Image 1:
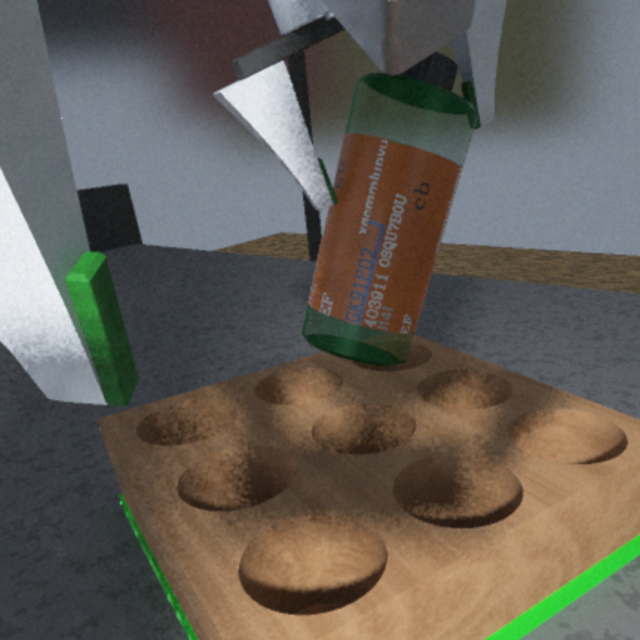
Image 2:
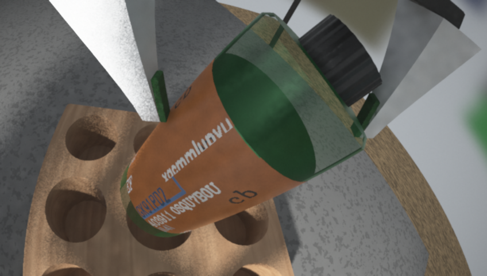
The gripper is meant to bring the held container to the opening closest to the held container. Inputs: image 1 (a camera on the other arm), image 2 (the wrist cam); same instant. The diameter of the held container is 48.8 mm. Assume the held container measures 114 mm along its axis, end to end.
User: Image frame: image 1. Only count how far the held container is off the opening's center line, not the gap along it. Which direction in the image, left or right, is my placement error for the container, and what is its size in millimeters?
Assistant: Left, 2 mm

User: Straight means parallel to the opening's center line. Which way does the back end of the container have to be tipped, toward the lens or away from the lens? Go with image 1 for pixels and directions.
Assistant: Toward the lens

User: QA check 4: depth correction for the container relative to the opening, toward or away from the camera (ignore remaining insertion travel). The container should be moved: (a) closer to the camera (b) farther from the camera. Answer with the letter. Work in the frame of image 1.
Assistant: b

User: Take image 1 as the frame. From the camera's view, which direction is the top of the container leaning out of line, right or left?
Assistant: Right

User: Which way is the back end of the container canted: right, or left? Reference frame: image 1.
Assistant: It's canted right.

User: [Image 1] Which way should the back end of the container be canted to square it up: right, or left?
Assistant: It should be canted left.
